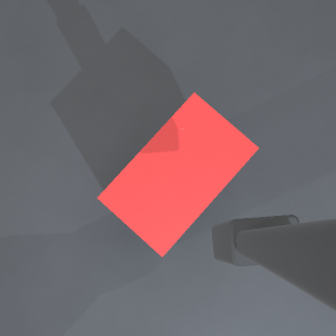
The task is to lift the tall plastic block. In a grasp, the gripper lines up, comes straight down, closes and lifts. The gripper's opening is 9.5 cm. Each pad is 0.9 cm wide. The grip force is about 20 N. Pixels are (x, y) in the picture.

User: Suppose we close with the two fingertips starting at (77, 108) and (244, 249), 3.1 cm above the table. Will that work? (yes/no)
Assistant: yes
